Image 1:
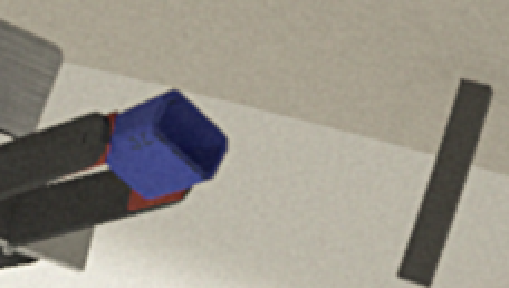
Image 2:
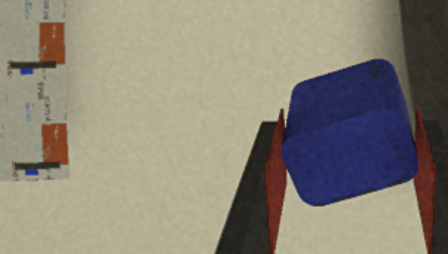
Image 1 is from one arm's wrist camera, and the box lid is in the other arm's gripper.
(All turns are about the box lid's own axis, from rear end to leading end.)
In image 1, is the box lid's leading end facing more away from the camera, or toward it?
toward
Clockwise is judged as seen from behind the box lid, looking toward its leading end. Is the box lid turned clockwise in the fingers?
no
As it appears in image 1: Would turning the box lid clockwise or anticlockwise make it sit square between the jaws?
anticlockwise
